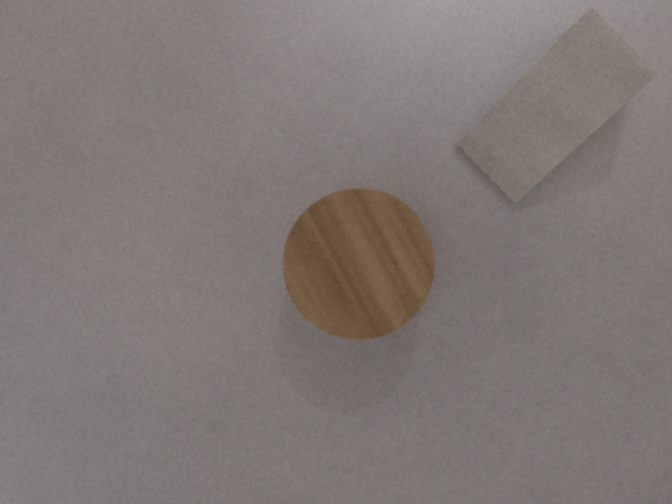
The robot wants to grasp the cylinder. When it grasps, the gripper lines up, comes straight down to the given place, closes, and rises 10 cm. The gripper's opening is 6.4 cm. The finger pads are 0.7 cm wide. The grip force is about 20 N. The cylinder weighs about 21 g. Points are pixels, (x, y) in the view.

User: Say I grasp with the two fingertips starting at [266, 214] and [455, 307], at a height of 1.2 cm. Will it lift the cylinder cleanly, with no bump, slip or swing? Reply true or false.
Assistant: true
